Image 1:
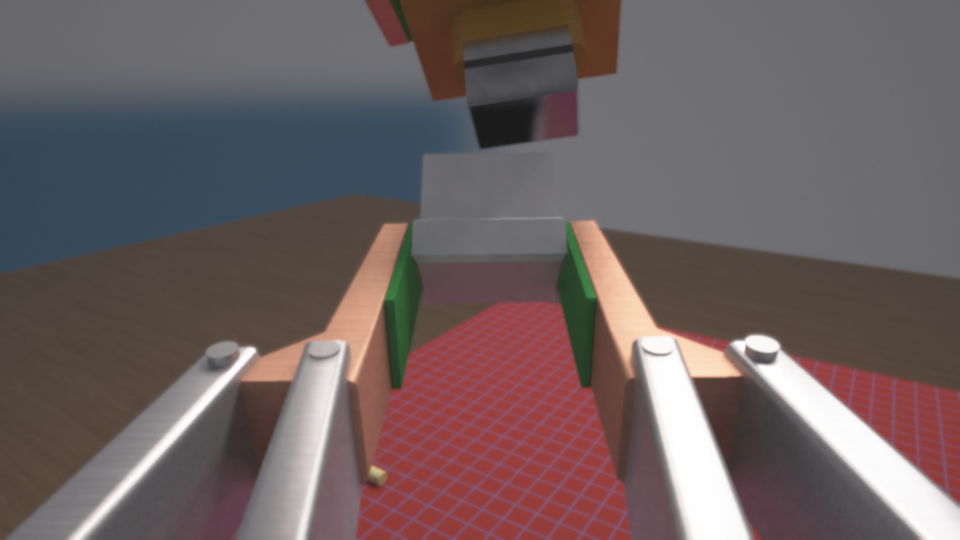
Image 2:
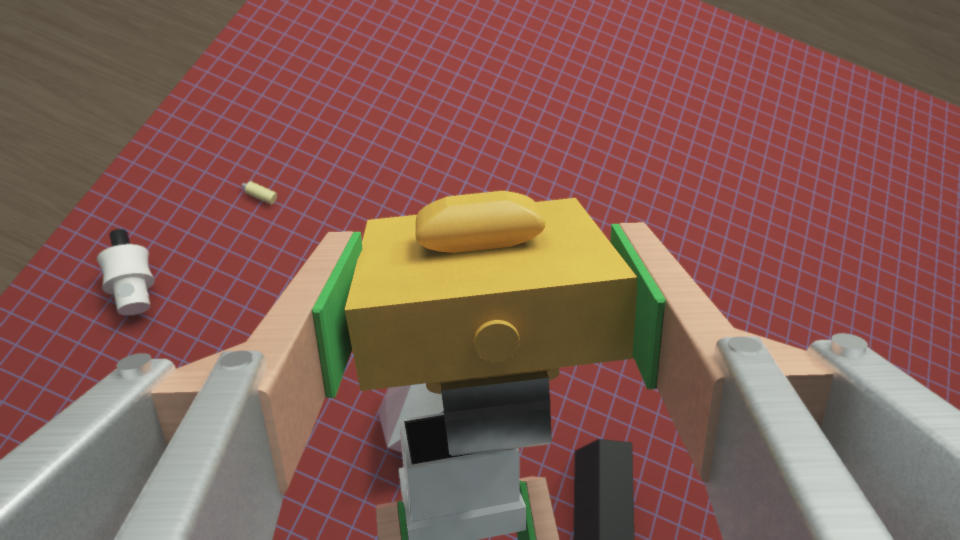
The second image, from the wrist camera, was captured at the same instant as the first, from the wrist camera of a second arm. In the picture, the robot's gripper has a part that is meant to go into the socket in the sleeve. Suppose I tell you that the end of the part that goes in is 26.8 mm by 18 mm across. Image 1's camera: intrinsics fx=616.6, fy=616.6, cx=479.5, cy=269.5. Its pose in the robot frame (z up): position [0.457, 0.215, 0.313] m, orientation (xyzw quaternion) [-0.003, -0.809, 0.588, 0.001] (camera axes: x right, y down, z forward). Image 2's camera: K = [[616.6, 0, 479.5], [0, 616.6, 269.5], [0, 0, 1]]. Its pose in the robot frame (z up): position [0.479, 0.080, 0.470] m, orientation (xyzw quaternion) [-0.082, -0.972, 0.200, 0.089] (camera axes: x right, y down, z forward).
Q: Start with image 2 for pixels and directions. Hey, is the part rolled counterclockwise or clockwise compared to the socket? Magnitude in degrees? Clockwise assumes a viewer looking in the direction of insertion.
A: 8 degrees clockwise

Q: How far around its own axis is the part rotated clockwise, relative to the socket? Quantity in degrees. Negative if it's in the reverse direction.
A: 8

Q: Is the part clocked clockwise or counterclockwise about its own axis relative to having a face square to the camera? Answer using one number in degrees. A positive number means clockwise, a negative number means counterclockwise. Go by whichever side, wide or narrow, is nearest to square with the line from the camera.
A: -3

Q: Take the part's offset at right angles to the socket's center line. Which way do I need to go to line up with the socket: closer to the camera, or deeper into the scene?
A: Deeper into the scene.

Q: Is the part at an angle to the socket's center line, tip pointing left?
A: No

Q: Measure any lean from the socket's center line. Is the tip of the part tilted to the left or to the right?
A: The tip is tilted to the right.

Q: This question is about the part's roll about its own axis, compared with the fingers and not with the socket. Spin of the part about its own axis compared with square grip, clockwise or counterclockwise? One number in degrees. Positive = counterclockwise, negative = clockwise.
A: 5

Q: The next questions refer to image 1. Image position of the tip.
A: (525, 121)

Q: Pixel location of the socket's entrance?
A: (488, 178)

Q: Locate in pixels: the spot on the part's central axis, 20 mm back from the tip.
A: (519, 61)

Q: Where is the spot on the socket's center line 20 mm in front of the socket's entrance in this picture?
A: (487, 118)

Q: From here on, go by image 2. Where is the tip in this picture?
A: (497, 429)

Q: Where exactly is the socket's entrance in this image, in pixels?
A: (456, 433)

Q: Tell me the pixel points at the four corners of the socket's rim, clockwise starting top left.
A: (405, 421), (494, 407), (510, 446), (413, 463)

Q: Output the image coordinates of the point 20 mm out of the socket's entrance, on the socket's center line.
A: (453, 375)

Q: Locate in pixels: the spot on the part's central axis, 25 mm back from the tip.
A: (490, 350)

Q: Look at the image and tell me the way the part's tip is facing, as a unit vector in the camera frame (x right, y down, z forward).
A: [0.08, 0.91, 0.40]

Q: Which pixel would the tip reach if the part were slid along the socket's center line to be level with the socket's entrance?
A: (498, 454)

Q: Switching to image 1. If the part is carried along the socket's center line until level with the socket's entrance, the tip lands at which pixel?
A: (527, 150)

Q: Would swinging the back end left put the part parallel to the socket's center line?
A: No

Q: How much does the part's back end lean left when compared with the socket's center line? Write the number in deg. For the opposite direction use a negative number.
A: 3

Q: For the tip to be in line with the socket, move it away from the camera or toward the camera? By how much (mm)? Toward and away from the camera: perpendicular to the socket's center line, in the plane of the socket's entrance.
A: 11.7 mm away
